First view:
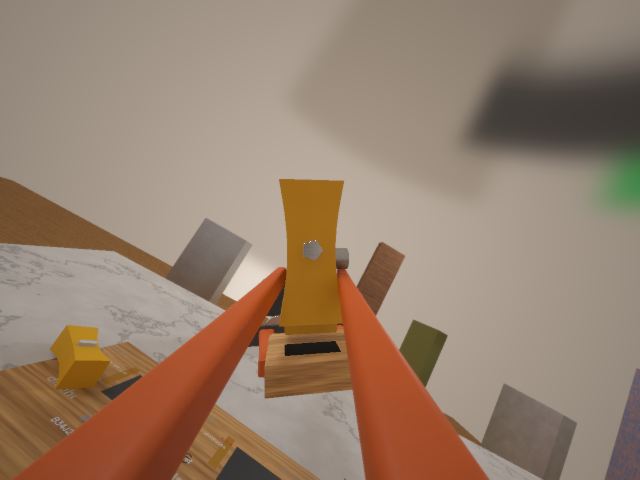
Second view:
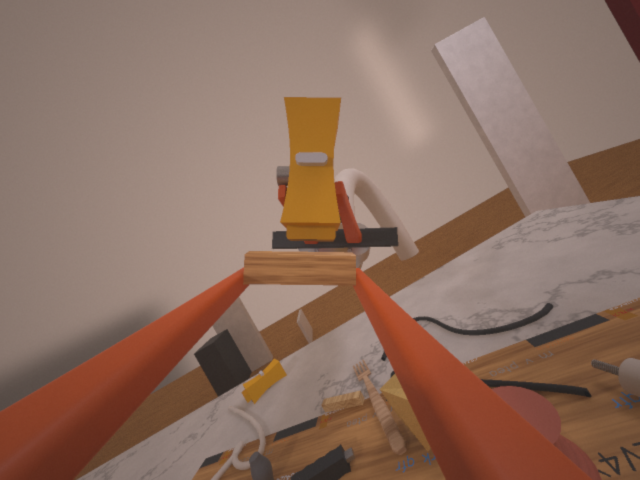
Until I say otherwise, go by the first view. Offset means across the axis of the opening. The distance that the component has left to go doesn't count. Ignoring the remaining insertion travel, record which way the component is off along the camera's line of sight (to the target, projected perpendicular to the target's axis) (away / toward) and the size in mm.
Away, 5 mm
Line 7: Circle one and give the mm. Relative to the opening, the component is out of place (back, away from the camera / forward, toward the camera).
Back, away from the camera, 5 mm
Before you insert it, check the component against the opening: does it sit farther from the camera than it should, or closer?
Farther
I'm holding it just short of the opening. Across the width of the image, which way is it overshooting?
To the left.
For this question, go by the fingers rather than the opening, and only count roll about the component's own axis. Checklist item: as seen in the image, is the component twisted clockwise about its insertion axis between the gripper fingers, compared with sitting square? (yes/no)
No
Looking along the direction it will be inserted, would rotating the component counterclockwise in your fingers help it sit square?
No
